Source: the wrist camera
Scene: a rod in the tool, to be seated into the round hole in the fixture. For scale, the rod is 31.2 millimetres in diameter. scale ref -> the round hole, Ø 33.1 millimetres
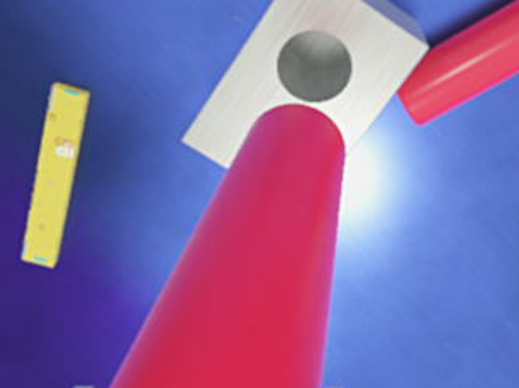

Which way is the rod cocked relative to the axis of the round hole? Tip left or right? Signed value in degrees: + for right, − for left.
1
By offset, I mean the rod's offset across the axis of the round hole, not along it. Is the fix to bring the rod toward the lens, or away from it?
Toward the lens, 3.0 mm.
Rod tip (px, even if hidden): [296, 149]
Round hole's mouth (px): [314, 67]
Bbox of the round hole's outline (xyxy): [276, 29, 352, 103]
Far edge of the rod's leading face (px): [286, 189]
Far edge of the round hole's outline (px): [305, 102]
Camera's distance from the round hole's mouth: 26.5 cm
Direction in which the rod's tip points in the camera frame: [0.02, -0.29, 0.96]
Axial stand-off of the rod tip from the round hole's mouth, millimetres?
Can't tell exactly from this far: probably 68 to 95 mm. A closer look would settle it.
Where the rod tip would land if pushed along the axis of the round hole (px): [314, 74]
